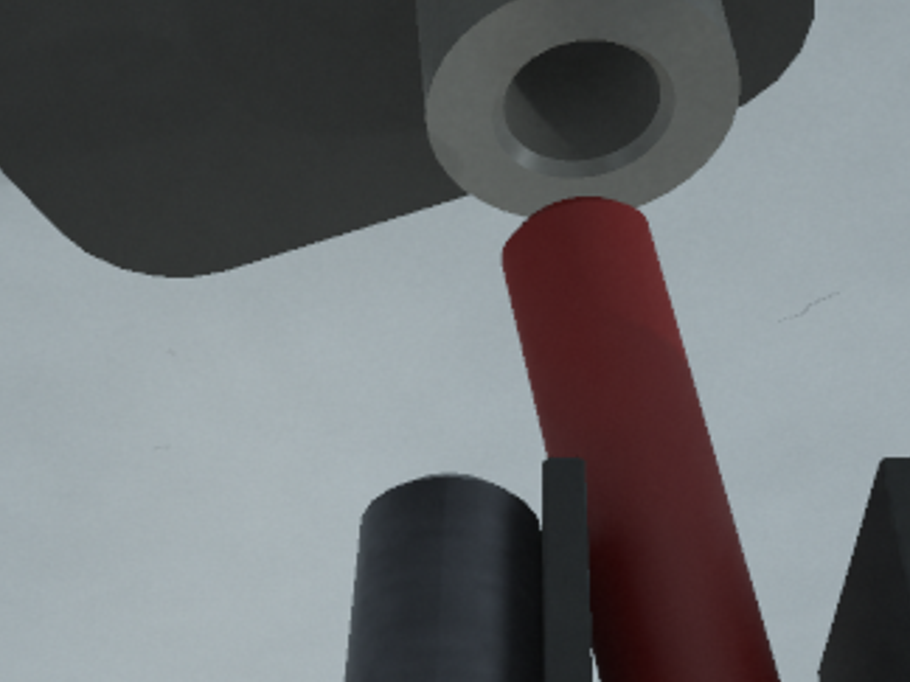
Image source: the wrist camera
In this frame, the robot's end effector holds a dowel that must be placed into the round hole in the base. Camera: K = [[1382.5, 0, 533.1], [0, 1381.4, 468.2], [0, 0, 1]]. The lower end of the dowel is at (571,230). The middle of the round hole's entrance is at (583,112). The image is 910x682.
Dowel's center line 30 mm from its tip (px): (682,655)
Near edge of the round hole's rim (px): (574,50)
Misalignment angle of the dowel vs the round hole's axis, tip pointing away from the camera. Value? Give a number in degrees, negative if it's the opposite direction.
-9.4
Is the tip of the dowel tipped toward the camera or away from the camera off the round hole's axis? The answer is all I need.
Toward
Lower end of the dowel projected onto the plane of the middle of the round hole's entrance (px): (557,143)
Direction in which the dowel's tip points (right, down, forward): [-0.21, -0.90, 0.39]
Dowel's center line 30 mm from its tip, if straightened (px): (633,634)
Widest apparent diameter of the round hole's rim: 160 px
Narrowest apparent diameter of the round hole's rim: 118 px
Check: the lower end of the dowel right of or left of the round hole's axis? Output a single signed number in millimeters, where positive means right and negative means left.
-2.1
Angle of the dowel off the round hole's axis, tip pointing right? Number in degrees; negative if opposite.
-4.9
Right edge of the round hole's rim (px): (662,98)
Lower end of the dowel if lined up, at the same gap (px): (598,200)
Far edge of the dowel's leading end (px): (575,260)
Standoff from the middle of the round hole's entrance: 8.2 mm
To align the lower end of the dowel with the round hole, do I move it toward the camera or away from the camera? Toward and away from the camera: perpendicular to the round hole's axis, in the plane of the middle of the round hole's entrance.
Toward
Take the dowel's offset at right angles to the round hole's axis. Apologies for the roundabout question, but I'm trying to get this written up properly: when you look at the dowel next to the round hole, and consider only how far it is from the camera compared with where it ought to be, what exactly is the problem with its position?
It's too far from the camera
